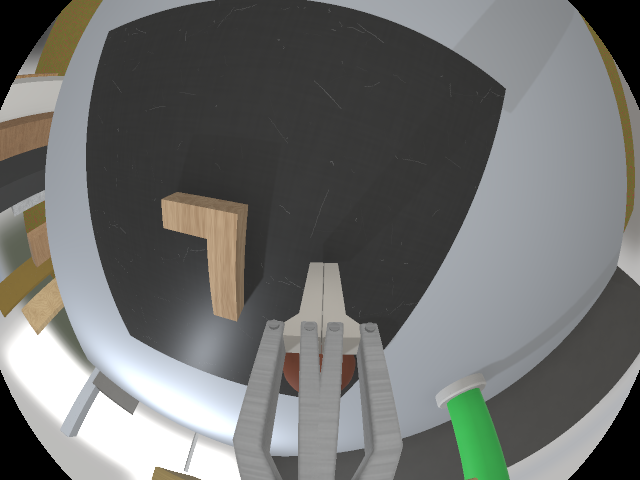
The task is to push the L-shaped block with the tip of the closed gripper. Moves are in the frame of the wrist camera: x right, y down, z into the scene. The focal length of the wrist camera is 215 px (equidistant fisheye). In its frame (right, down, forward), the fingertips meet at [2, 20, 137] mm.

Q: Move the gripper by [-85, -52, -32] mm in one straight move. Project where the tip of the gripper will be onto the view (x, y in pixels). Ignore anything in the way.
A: [180, 186]

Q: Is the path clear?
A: No
